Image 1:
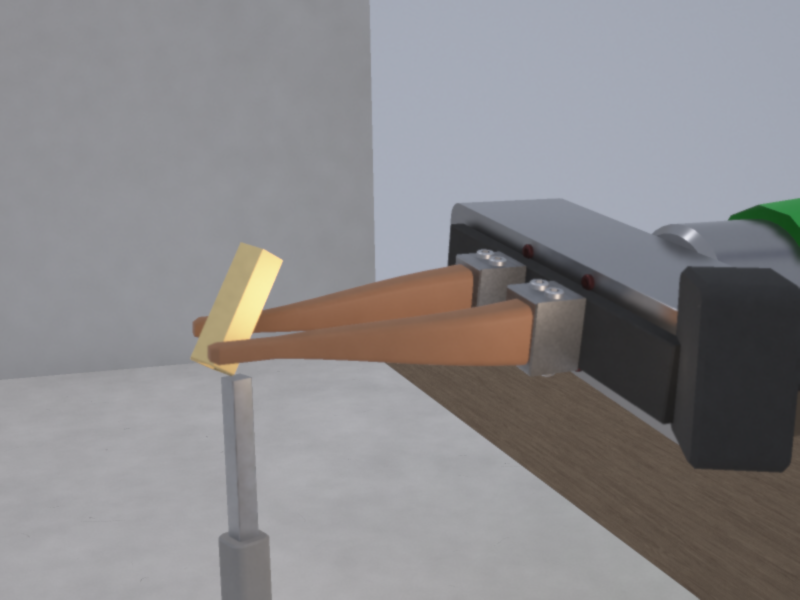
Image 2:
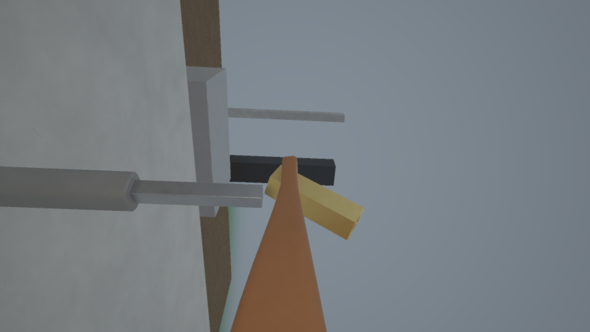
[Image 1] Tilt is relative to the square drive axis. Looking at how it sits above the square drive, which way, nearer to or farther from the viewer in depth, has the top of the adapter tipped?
Away from the viewer

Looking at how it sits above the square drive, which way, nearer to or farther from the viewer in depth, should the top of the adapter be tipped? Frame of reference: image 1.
Toward the viewer

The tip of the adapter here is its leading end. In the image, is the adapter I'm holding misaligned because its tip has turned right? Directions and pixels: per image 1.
No

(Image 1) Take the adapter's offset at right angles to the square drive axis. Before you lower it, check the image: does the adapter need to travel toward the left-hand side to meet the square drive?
No

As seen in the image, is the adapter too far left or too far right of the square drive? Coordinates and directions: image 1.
Too far left

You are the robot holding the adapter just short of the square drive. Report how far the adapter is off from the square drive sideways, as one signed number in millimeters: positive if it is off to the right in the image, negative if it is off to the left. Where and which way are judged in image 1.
-6.5 mm

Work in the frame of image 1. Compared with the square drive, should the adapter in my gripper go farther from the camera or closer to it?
It should go farther from the camera.

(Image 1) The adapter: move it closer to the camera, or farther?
Farther
